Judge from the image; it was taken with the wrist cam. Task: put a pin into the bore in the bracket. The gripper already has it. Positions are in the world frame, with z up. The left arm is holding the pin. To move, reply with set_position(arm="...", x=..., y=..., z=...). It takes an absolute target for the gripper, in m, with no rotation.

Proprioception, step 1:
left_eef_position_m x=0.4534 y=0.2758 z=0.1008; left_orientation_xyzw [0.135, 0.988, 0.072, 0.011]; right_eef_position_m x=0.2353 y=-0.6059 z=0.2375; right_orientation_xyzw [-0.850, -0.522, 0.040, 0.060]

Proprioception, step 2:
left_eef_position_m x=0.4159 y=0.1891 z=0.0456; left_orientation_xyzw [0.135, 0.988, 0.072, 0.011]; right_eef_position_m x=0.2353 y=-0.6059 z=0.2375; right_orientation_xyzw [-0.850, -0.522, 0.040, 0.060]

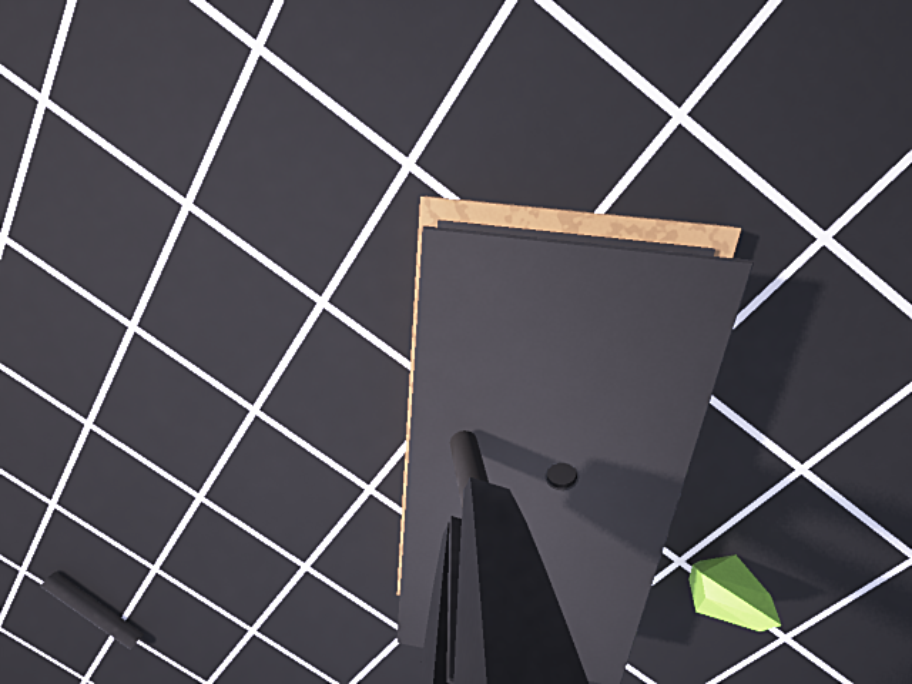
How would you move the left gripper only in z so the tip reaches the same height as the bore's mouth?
set_position(arm="left", x=0.4159, y=0.1891, z=0.0432)
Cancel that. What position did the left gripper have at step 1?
x=0.4534 y=0.2758 z=0.1008
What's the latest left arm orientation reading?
[0.135, 0.988, 0.072, 0.011]
